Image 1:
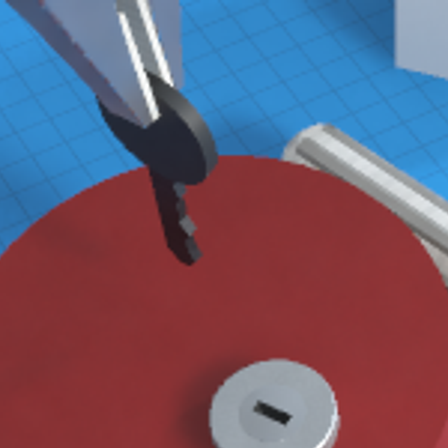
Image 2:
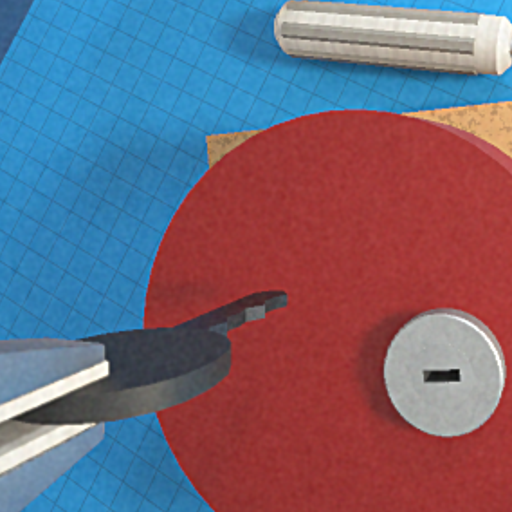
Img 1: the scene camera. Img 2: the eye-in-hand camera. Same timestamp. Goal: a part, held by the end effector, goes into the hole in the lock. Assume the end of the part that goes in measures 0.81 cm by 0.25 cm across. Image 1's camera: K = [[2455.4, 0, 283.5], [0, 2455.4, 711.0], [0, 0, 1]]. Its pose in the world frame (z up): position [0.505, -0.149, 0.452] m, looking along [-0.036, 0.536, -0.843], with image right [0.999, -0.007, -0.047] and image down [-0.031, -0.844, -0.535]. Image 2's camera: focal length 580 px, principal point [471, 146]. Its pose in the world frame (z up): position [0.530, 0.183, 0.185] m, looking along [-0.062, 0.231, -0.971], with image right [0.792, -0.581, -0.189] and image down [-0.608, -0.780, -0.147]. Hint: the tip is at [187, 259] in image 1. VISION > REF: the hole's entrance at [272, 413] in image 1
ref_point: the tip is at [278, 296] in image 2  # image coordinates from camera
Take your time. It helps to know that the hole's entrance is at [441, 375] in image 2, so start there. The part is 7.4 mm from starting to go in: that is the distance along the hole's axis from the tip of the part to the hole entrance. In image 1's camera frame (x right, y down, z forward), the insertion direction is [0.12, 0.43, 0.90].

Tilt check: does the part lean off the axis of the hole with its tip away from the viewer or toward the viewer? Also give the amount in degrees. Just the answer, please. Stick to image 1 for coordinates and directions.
0 deg
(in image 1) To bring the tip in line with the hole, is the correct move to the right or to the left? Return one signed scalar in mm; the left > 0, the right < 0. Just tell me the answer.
-9.3
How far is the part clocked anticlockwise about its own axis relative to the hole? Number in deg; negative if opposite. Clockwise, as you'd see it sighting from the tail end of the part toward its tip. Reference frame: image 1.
-6
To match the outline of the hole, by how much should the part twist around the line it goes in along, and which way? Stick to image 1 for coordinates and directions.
Anticlockwise, 6°.
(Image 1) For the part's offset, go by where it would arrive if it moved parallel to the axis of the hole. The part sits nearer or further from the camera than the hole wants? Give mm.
Further, 37.7 mm.
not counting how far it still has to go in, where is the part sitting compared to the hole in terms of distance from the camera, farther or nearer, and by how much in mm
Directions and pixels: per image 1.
farther, 37.7 mm
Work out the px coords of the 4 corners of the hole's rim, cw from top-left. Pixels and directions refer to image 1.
[258, 400], [292, 415], [285, 425], [251, 410]
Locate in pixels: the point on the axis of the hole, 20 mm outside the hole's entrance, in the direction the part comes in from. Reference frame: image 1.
[259, 359]
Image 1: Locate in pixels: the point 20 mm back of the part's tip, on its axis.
[174, 201]
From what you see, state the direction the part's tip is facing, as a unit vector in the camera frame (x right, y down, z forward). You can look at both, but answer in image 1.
[0.10, 0.43, 0.89]
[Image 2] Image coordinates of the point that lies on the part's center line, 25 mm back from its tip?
[207, 329]
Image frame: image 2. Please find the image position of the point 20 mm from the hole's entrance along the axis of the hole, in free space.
[417, 417]
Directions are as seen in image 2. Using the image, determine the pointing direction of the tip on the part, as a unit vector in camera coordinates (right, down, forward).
[0.17, 0.02, 0.99]
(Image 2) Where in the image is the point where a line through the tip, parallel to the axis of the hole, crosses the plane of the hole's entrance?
[294, 288]
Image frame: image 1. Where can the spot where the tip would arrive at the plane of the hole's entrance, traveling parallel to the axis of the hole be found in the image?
[193, 279]
